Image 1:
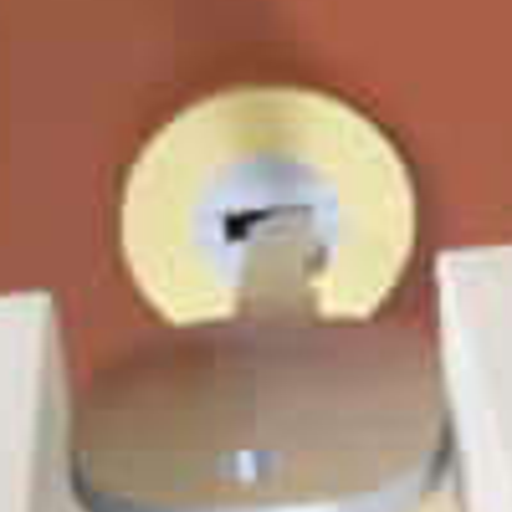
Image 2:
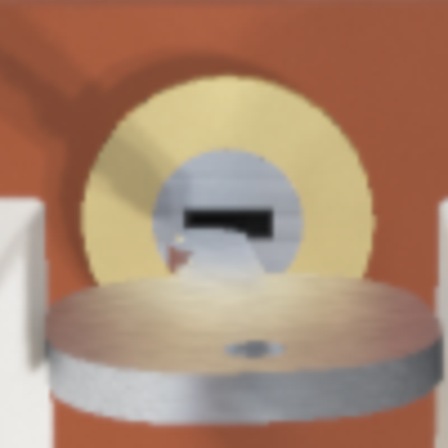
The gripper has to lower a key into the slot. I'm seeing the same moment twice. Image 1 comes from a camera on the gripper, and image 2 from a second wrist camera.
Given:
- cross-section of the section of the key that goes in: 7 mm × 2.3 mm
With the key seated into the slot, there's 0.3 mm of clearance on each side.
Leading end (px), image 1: (295, 220)
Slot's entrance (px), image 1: (267, 223)
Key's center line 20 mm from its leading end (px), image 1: (275, 335)
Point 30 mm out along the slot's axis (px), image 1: (290, 400)
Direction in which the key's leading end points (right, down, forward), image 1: [0.13, -0.40, 0.91]
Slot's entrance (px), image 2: (228, 223)
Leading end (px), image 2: (199, 240)
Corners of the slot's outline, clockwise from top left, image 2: (183, 207), (272, 207), (272, 239), (184, 239)
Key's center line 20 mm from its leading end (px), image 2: (223, 296)
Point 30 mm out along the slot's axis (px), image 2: (209, 308)
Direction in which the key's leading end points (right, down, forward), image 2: [-0.14, -0.22, 0.96]
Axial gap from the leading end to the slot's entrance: 2 mm
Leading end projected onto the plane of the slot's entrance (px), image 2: (201, 235)
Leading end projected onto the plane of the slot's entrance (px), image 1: (293, 209)
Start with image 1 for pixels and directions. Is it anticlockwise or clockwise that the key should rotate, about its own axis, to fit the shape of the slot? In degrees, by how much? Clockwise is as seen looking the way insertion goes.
0 degrees
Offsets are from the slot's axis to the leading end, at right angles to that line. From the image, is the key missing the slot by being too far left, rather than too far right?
No
